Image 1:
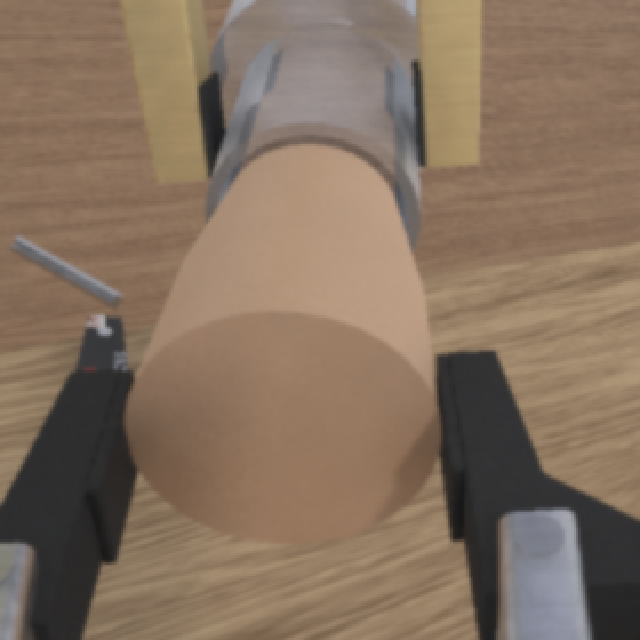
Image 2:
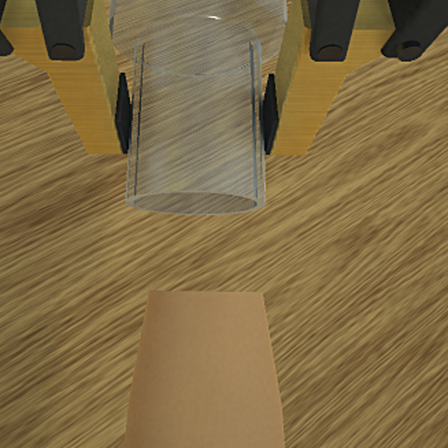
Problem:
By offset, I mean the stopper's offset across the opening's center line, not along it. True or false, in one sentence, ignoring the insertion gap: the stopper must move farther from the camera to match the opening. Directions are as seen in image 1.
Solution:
True, it must move farther from the camera.

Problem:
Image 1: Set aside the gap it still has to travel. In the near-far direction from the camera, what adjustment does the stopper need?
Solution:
Move it farther from the camera.

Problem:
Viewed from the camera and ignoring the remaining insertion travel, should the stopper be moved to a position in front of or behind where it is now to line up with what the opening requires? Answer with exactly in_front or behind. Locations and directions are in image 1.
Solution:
behind
